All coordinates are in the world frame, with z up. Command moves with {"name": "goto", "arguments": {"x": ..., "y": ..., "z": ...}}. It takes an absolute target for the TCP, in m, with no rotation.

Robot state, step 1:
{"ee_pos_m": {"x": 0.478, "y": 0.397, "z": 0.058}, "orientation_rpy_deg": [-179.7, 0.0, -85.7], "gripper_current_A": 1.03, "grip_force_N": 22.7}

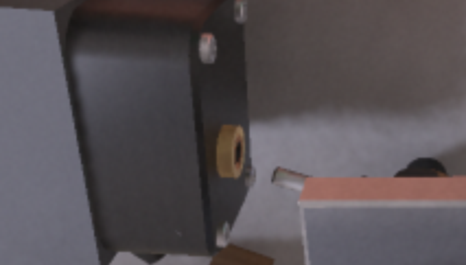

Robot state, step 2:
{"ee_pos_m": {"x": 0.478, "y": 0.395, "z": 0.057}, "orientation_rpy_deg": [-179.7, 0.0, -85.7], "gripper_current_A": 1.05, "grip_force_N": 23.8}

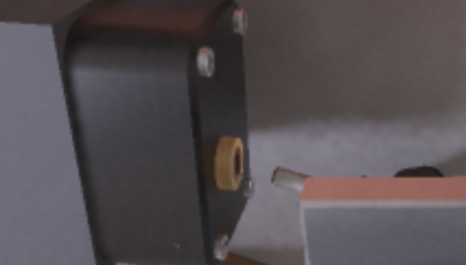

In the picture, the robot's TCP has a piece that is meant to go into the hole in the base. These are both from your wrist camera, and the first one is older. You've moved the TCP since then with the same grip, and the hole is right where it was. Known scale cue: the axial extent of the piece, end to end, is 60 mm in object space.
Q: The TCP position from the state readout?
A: {"x": 0.478, "y": 0.395, "z": 0.057}
